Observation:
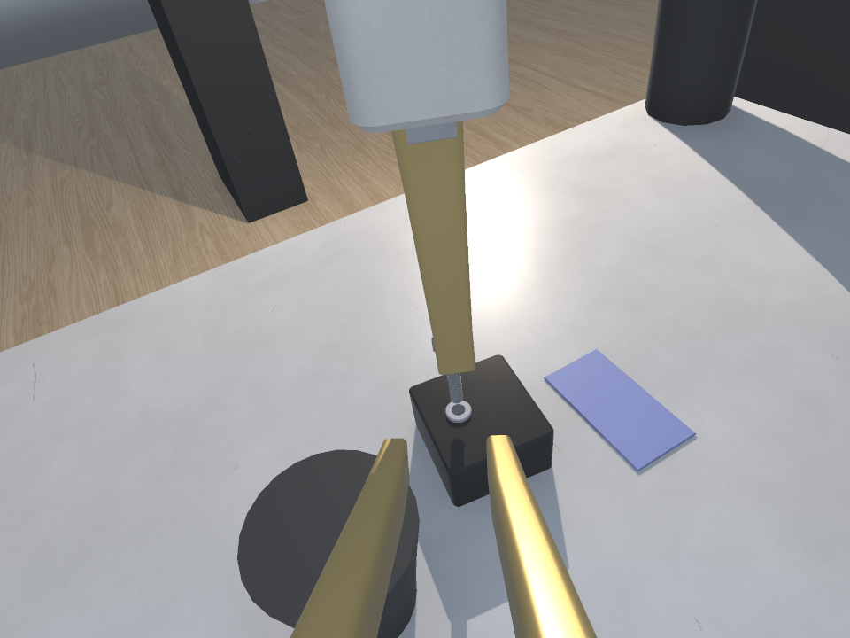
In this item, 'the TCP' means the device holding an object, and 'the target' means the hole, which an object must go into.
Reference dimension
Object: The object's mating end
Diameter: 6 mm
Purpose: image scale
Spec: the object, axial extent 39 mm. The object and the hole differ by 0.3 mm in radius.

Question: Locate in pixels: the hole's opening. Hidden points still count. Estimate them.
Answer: (458, 409)
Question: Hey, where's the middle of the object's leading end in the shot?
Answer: (456, 398)
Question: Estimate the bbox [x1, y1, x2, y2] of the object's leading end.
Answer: [450, 393, 463, 403]
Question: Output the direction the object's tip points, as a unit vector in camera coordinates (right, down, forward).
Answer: [0.12, 0.73, 0.67]
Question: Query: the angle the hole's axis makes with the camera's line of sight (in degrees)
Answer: 38
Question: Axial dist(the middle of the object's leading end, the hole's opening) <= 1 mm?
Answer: No
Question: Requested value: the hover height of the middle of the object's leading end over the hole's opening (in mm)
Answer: 7.9
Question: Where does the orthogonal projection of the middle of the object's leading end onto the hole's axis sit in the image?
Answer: (457, 399)
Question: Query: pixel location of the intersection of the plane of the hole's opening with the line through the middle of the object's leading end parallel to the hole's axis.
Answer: (458, 409)
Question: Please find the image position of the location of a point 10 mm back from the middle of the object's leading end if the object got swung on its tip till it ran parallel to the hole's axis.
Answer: (455, 384)
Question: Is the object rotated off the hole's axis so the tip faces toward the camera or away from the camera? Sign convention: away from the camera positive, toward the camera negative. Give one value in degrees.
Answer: 0
